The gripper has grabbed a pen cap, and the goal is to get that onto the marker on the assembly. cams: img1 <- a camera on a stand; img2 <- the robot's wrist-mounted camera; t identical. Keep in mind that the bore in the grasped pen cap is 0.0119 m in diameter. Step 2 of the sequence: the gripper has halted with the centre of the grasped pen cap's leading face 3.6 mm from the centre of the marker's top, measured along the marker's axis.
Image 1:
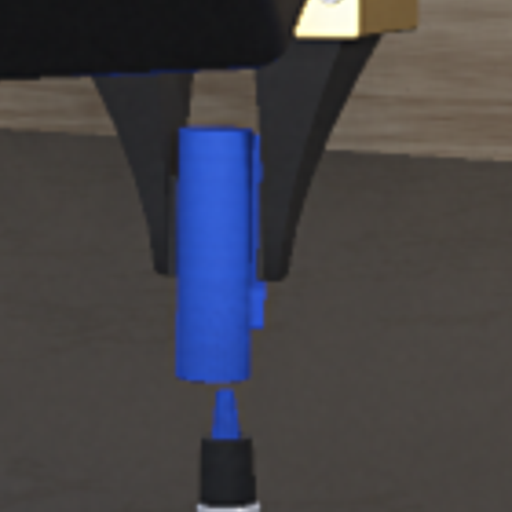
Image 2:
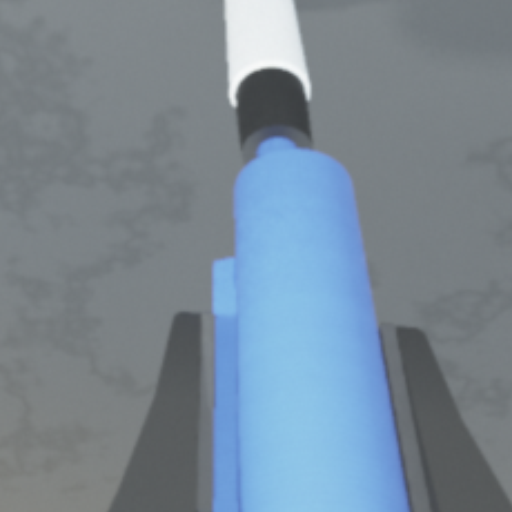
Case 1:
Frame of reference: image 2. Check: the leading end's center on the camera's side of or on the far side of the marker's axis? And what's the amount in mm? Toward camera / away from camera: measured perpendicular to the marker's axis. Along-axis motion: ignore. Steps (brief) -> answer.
Image 2: leading end at (292, 190), marker at (282, 199)
Image 1: leading end at (212, 377), marker at (225, 391)
Let g be the gap along the axis, d the offset away from image 2's camera, and s the offset to the right in image 2
s ≈ 1.4 mm
In image 2 it looks -1.0 mm out along the axis: 0.71 g + 0.7 d - 0.01 s = -1.0
In image 1 it looks 2.7 mm out along the axis: 0.98 g + 0.18 d + 0.03 s = 2.7
Solving: g = 3.7 mm, d = -5.1 mm
=> 5.1 mm to the camera's side
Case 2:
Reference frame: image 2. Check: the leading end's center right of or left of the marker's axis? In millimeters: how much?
1.4 mm right
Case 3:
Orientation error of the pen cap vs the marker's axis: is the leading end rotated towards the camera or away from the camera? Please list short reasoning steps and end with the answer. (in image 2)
Leading end at (292, 190)
30 mm back along its center line: (315, 438)
If it were straight, that would be at (326, 431)
The difference has a component of 6.7 px away from the camera
At about 6.44 px/mm, that's 6.7 / 6.44 = 1.0 mm
Its back end leans asin(1.0 / 30) = 2° that way, so its leading end points towards the camera
=> towards
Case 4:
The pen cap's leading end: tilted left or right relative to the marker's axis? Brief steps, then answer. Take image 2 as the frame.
Leading end at (292, 190)
30 mm back along its center line: (315, 438)
If it were straight, that would be at (326, 431)
The difference has a component of 11.7 px left
At about 11.26 px/mm, that's 11.7 / 11.26 = 1.0 mm
Its back end leans asin(1.0 / 30) = 2° that way, so its leading end points right
=> right
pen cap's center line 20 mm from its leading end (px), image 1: (214, 272)
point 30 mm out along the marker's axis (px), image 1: (221, 235)
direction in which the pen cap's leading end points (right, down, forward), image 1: [0.00, 1.00, 0.10]
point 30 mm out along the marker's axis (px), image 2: (310, 425)
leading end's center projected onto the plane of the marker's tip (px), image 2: (290, 169)
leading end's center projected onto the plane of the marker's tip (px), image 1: (213, 396)
